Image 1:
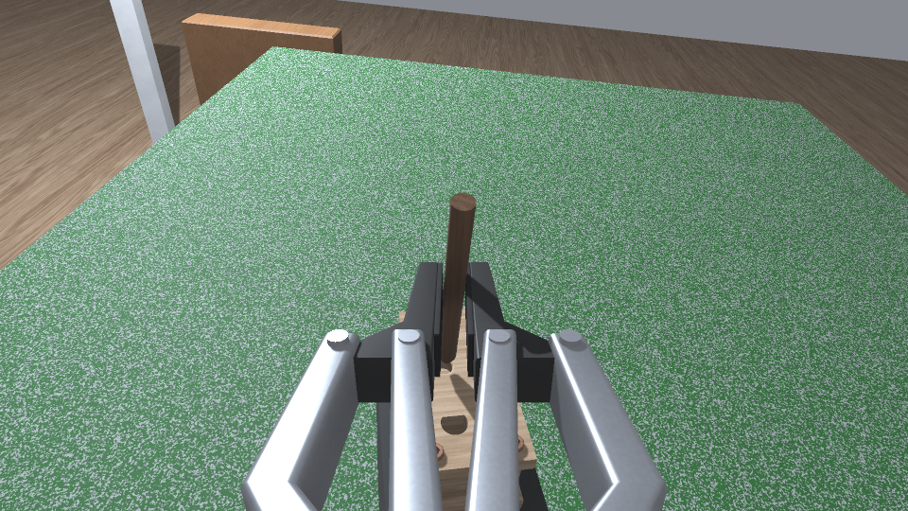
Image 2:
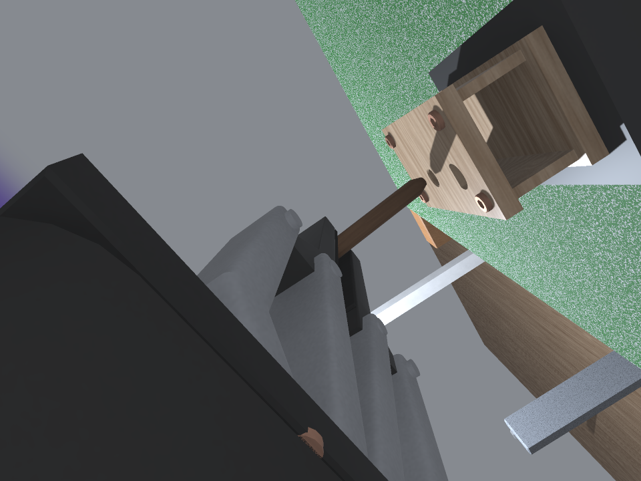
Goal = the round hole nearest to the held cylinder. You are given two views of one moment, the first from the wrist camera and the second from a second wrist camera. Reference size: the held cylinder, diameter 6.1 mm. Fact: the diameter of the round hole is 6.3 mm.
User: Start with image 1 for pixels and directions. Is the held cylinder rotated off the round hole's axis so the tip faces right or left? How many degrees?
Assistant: 0 deg
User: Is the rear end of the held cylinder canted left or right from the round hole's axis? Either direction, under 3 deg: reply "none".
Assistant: none
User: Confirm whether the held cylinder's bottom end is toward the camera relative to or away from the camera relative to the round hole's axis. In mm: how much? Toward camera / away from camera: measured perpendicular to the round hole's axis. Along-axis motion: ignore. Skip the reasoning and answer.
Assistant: 0 mm
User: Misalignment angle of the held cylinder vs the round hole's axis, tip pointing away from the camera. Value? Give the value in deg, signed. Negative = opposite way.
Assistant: 12
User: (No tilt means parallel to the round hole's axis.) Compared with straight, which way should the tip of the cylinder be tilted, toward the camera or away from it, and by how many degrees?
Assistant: Toward the camera, 12°
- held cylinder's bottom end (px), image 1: (446, 359)
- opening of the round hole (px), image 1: (443, 366)
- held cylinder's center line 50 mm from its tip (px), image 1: (456, 267)
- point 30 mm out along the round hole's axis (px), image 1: (450, 302)
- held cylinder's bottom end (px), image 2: (423, 181)
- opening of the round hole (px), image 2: (433, 177)
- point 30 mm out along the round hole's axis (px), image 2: (357, 227)
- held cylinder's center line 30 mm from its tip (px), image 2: (353, 235)
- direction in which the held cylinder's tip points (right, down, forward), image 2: [0.78, -0.60, 0.16]
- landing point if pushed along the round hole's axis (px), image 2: (431, 175)
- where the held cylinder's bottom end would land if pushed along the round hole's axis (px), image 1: (446, 365)
